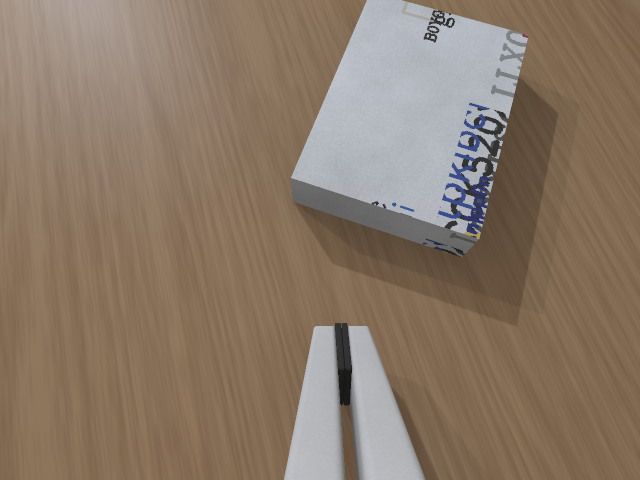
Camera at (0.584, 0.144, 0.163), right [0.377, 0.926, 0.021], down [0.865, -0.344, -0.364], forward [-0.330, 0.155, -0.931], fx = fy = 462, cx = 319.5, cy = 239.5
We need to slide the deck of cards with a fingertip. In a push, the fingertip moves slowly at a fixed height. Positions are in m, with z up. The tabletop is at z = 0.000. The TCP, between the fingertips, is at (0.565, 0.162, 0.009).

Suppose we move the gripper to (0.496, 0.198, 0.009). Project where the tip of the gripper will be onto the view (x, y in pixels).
(355, 141)

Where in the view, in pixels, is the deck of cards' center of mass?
(413, 116)

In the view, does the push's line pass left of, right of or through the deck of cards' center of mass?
Left of it

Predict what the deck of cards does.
It slides, and turns clockwise by about 15° (seen from above).

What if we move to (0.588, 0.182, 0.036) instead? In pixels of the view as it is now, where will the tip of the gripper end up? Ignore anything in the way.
(446, 378)

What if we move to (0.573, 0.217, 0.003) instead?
(488, 305)
